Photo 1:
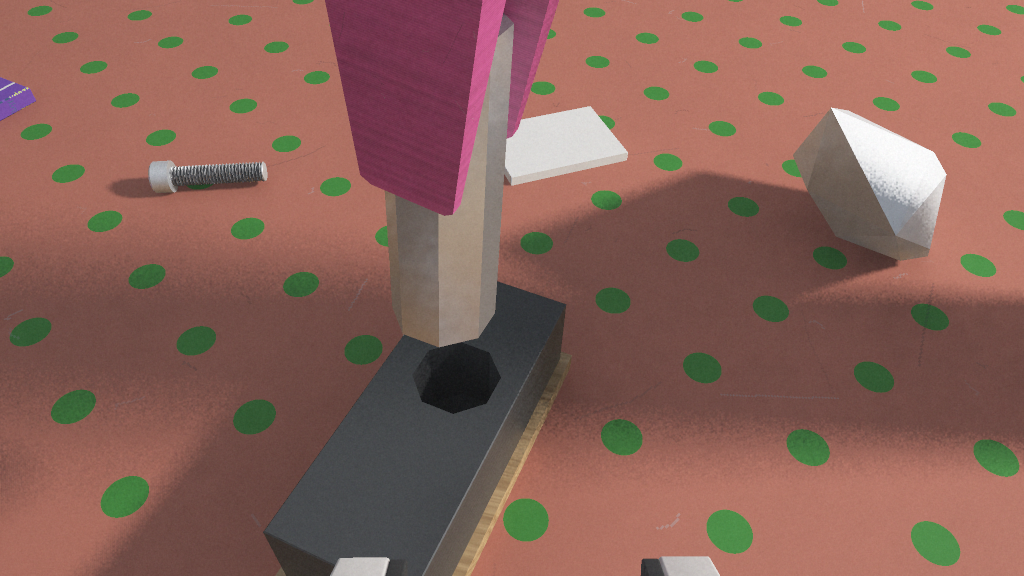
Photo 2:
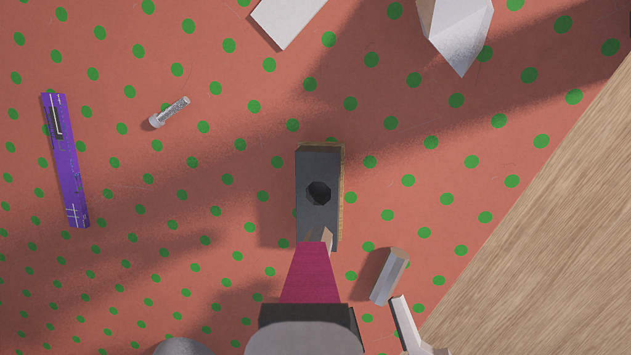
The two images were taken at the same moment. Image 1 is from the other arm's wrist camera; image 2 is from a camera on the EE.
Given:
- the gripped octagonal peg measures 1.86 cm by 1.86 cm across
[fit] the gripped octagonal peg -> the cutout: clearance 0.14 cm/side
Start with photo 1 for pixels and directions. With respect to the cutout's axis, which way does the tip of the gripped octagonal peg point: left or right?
Left
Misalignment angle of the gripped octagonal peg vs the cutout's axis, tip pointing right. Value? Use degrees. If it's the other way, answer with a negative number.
-3
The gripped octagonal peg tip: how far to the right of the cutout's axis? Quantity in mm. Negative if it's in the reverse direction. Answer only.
-1.9
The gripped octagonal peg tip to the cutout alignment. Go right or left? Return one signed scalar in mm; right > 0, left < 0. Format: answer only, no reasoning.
+1.9
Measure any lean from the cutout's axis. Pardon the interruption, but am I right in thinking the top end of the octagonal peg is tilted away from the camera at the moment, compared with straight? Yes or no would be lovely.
Yes
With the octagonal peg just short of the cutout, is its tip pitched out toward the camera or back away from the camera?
Out toward the camera
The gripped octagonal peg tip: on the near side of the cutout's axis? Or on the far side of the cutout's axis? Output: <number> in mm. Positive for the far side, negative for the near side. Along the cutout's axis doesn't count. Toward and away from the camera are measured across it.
-17.7
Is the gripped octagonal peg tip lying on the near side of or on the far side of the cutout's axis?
Near side
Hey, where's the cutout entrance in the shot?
(456,376)
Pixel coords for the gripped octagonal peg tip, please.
(443,310)
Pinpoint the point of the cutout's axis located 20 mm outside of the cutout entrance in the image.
(453,326)
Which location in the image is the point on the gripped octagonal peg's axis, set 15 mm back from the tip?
(443,250)
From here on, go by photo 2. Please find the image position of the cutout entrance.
(318,193)
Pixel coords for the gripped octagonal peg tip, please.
(319,238)
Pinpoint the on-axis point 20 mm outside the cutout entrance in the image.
(314,202)
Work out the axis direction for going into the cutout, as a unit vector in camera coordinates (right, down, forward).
[0.14, -0.30, 0.94]
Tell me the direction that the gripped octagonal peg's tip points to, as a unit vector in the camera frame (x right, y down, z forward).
[0.14, -0.20, 0.97]
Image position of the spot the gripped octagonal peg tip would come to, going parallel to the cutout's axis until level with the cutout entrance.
(326,212)
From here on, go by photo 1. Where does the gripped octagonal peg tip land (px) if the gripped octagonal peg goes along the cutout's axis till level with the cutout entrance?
(452,435)
